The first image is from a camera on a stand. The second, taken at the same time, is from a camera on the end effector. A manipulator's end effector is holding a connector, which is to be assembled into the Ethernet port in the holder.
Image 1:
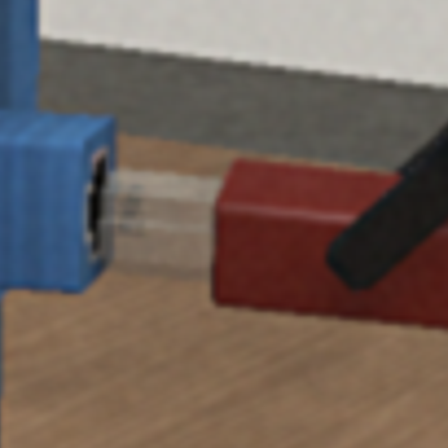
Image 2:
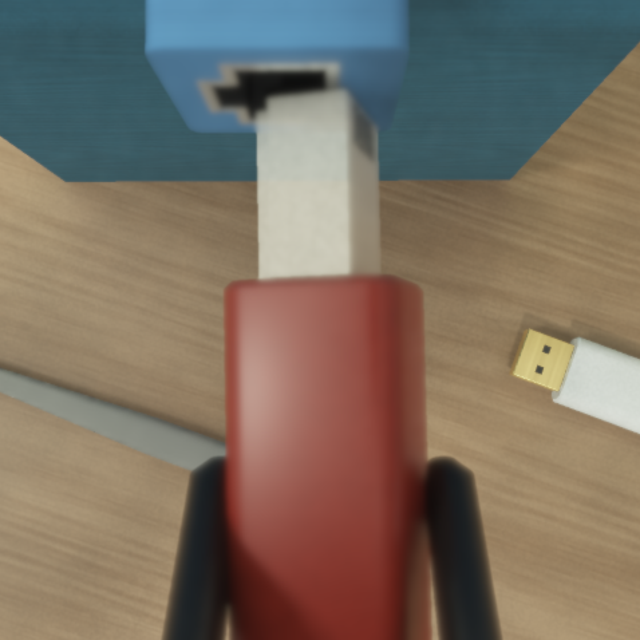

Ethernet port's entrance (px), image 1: (98, 204)
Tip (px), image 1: (107, 219)
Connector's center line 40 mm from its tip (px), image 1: (415, 251)
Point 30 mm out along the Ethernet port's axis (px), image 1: (331, 219)
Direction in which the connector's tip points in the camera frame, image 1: [-0.99, -0.09, 0.09]
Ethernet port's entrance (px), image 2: (284, 96)
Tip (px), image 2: (326, 111)
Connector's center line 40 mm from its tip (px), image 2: (335, 576)
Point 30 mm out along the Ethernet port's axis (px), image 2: (284, 459)
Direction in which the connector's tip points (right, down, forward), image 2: [-0.02, -1.00, 0.04]
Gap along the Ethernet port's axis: 0.4 mm
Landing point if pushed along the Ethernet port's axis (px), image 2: (326, 107)
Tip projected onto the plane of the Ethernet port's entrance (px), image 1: (104, 219)
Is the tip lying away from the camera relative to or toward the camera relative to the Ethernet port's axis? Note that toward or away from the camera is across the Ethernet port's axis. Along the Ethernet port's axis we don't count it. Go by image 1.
Away
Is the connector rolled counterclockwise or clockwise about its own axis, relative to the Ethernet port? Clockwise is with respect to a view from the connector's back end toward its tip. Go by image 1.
Counterclockwise
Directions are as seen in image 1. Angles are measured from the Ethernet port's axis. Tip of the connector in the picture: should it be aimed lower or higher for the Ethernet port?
lower
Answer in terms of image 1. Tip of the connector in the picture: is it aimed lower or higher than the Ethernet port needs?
higher
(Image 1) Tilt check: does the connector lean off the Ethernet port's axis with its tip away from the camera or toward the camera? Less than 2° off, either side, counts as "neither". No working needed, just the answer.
neither
